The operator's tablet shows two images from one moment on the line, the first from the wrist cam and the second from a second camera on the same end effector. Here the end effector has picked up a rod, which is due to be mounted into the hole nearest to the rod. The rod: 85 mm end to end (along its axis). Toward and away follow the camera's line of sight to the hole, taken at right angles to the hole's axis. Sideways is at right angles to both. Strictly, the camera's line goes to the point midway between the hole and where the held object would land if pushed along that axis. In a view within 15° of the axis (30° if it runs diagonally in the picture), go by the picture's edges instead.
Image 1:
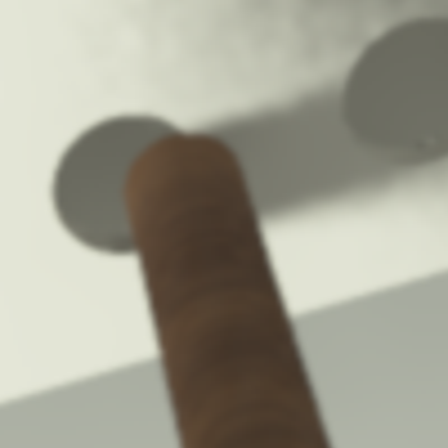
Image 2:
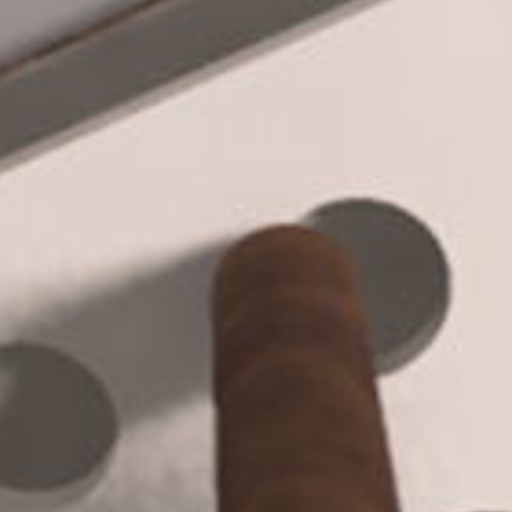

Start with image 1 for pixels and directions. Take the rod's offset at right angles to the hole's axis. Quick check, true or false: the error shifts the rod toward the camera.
False
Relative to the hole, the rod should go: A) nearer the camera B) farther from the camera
A
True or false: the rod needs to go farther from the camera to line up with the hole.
False
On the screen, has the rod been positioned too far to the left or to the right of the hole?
It has been positioned too far to the right.
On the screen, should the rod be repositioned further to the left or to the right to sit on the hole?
It should be repositioned further to the left.
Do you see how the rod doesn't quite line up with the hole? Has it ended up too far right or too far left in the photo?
It's ended up too far right.
